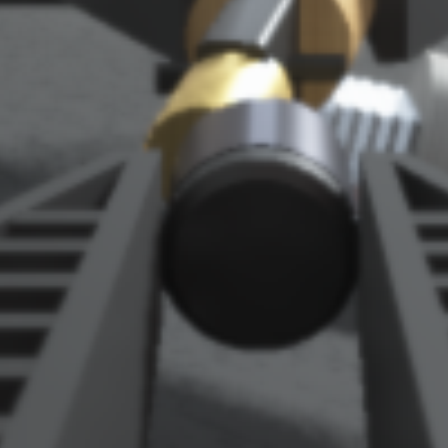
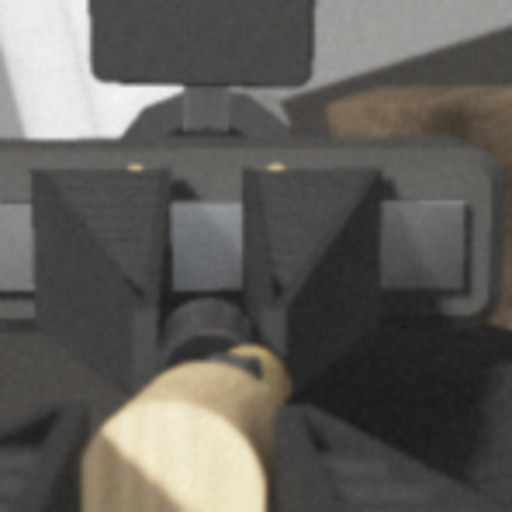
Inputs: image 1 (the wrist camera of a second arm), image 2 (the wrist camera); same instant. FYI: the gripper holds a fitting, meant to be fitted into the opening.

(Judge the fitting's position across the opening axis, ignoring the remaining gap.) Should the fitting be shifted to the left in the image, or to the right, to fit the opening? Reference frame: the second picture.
It should be shifted to the left.
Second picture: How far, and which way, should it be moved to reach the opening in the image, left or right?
6.0 mm left
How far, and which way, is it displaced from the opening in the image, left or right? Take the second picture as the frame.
6.0 mm right
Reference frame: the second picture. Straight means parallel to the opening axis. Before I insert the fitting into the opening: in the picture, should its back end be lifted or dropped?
Dropped
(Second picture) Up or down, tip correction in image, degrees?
Up 4°
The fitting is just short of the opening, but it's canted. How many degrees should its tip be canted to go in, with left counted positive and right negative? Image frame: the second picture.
+9°
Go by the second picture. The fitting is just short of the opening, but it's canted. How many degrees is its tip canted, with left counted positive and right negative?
-9°
